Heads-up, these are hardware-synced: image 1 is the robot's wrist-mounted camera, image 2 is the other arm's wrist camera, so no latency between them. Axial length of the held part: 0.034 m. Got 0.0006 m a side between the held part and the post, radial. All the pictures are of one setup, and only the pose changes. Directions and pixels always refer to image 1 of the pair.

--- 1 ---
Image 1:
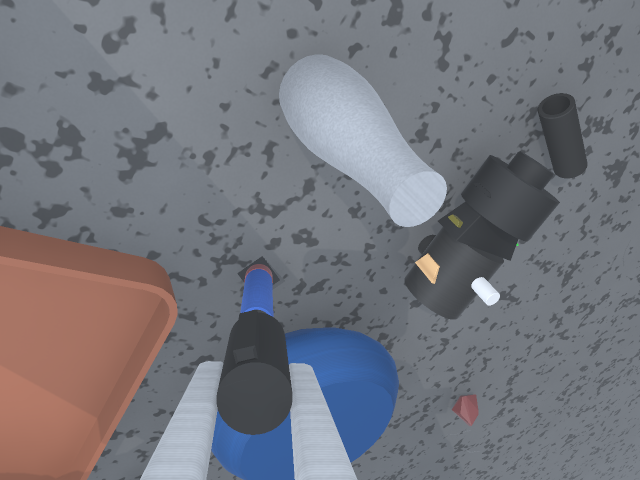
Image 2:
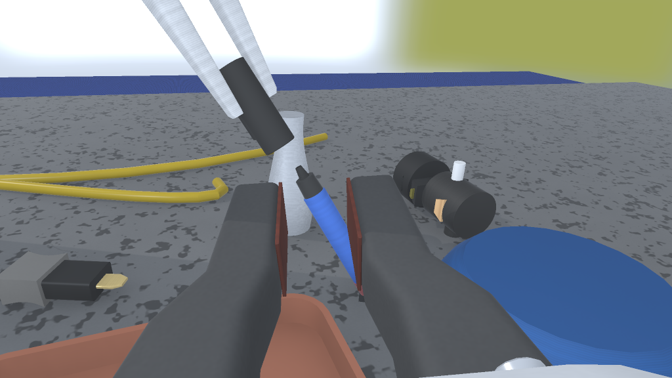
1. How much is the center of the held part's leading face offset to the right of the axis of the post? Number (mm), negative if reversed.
0
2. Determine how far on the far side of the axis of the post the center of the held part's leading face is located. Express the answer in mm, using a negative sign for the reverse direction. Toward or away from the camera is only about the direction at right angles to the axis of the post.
-4
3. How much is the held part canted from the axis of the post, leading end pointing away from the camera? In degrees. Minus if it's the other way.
4.5
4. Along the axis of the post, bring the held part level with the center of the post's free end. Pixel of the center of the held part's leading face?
(258, 324)
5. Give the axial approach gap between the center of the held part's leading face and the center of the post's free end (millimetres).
10

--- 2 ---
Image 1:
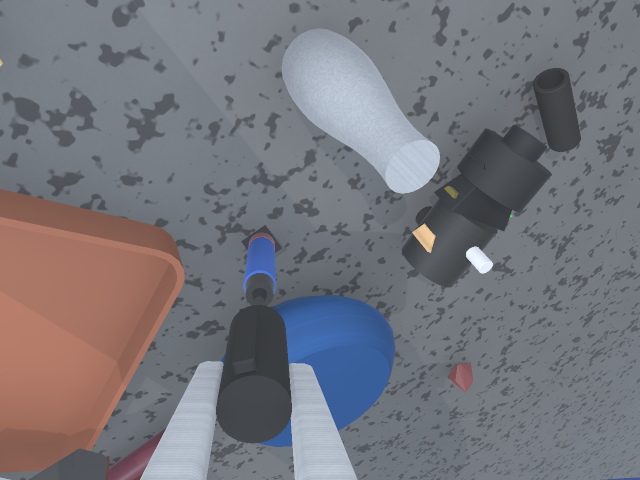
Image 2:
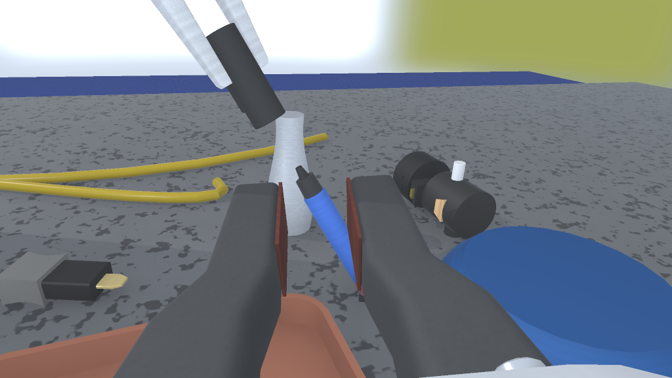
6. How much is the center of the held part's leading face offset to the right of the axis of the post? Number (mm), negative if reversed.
0
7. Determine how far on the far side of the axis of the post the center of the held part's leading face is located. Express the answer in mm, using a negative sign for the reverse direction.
0
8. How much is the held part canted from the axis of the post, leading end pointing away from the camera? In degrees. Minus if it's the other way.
0.0
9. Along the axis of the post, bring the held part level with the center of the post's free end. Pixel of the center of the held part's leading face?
(259, 300)
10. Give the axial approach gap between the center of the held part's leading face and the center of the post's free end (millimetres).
20

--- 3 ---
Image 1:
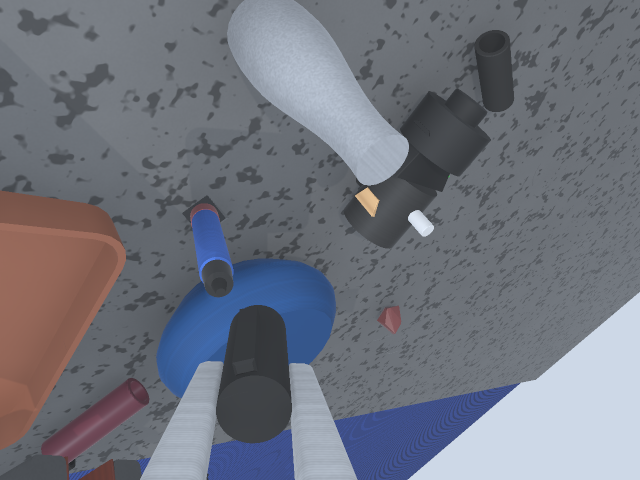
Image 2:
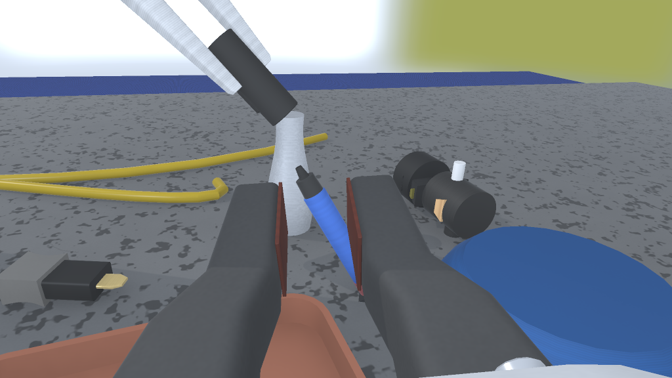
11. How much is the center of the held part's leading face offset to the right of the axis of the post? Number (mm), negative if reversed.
6
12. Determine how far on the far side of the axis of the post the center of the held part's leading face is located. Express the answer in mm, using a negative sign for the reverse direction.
2
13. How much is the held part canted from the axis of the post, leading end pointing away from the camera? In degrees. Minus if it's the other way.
10.0
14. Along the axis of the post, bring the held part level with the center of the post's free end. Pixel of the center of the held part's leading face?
(246, 293)
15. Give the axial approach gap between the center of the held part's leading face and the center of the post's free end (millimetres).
19
